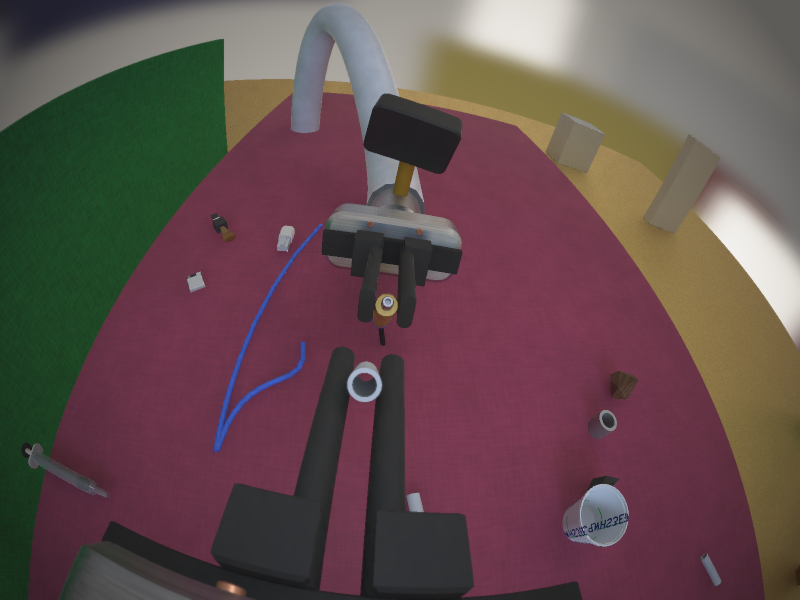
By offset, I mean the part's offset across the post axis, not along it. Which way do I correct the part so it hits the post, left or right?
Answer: right

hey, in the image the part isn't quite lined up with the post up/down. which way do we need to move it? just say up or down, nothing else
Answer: up

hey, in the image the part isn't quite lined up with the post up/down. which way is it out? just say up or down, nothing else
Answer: down

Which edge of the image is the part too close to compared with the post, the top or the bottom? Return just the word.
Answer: bottom
